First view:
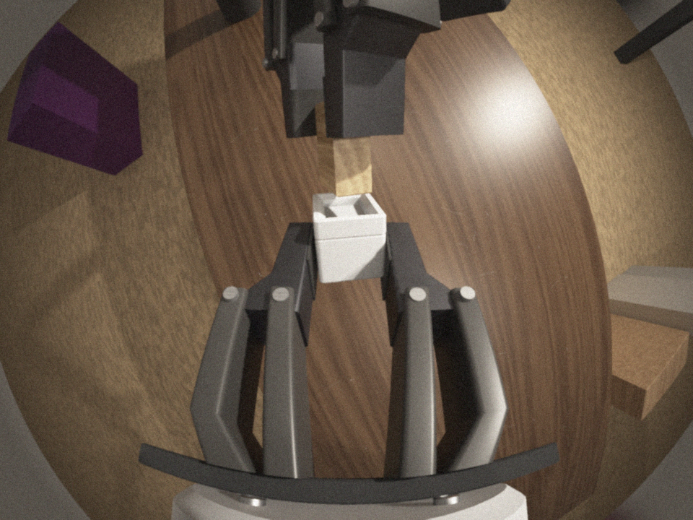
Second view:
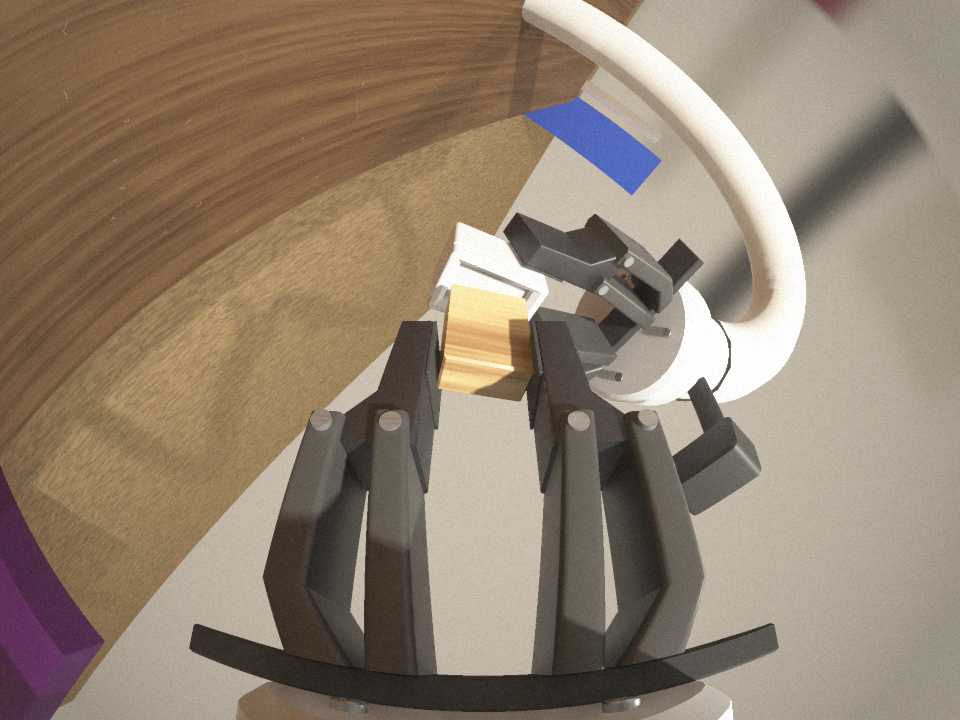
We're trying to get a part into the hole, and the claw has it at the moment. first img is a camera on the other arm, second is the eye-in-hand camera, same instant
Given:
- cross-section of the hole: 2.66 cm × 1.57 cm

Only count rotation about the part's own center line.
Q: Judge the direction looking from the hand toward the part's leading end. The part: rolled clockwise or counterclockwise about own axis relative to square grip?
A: Clockwise
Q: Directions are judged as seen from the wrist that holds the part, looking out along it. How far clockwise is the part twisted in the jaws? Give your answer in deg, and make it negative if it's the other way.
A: +14
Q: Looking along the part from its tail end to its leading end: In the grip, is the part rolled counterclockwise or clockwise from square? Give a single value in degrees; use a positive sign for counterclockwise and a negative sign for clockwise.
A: -14
